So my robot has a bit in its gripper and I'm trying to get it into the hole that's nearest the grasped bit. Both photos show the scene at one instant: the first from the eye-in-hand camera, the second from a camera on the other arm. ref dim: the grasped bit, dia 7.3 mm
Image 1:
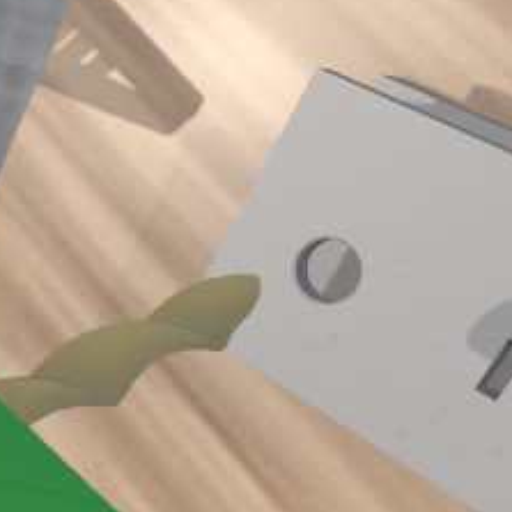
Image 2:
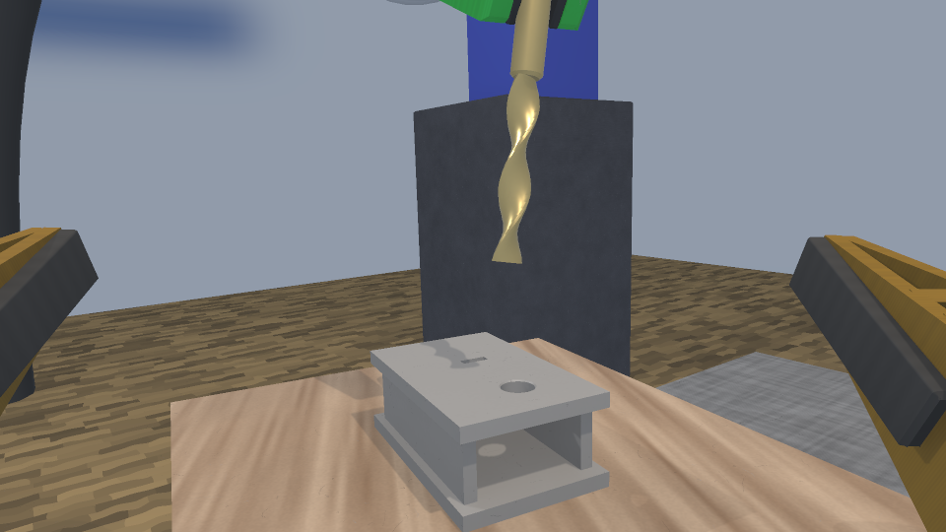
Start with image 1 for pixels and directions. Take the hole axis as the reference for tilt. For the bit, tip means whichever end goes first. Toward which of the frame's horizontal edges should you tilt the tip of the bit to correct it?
Toward the bottom edge

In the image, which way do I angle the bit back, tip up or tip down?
Tip down

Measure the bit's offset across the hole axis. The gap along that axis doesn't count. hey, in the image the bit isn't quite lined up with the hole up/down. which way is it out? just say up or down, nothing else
down

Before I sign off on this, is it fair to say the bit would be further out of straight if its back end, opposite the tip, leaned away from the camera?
Yes

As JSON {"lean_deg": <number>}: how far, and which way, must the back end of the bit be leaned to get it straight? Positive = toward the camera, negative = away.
{"lean_deg": 3.8}

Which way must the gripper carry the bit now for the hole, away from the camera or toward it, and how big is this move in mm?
Away from the camera, 2.8 mm.

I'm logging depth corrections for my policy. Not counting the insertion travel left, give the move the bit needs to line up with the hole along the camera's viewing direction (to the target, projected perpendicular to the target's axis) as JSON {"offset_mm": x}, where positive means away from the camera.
{"offset_mm": 2.8}

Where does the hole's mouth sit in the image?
(326, 271)

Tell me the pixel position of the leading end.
(238, 302)

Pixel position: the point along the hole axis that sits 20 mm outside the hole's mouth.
(246, 282)

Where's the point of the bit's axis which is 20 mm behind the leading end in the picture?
(128, 355)

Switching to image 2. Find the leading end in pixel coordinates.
(507, 262)

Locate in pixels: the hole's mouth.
(517, 386)

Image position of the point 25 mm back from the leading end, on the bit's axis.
(518, 149)

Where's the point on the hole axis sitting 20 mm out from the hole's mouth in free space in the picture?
(516, 298)

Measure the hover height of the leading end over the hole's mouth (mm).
27.6

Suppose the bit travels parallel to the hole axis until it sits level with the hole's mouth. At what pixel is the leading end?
(509, 381)

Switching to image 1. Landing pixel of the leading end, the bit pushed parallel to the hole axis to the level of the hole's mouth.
(352, 284)

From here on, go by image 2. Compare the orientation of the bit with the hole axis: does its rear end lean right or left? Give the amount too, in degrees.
7.1° right

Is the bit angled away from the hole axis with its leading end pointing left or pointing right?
left
